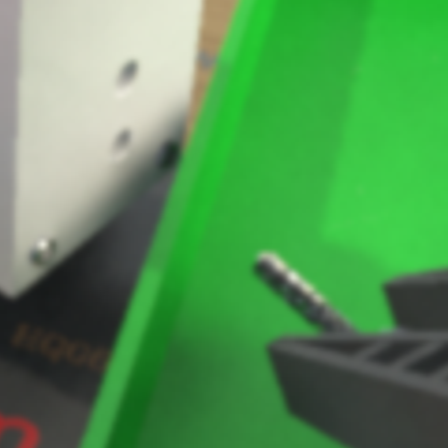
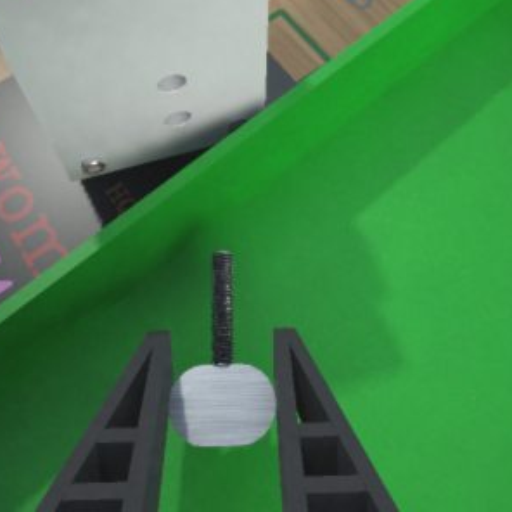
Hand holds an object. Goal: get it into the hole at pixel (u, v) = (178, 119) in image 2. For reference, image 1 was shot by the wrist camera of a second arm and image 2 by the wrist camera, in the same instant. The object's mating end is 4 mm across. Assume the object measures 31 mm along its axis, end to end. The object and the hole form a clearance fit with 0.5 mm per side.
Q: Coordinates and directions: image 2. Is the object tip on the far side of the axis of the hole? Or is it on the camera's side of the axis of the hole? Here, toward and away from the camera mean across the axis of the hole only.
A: far side
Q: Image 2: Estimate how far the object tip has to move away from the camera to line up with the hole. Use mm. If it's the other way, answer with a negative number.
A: -8.8
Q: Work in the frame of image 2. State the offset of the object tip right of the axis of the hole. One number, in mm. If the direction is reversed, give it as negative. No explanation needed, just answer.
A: 1.2
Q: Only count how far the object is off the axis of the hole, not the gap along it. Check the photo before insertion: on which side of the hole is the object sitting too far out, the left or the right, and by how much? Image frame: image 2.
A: The right, 1.2 mm
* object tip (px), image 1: [261, 263]
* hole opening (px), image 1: [121, 144]
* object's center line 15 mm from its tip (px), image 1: [336, 329]
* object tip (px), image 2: [222, 254]
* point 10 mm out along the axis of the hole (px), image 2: [190, 165]
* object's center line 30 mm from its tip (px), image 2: [222, 439]
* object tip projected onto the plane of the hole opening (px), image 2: [190, 138]
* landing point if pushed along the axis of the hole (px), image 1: [123, 185]
